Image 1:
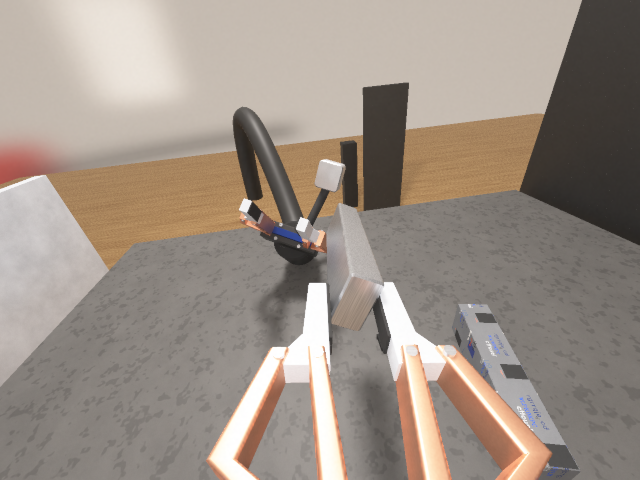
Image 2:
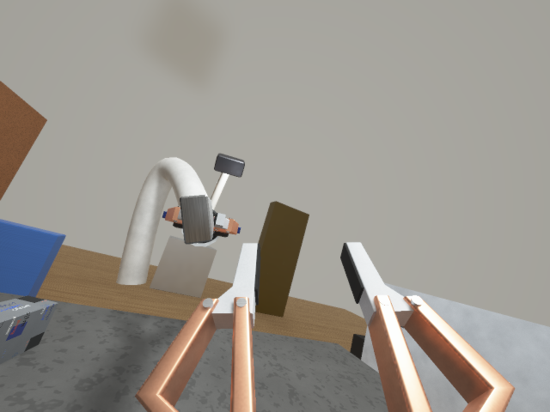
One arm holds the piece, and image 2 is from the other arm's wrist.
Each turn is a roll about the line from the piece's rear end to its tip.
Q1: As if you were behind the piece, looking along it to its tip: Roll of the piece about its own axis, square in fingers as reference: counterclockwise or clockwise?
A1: Clockwise

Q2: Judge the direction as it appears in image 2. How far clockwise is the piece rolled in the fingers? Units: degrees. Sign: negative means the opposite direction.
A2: -20

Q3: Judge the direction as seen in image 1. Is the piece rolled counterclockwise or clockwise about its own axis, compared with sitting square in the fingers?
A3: Clockwise
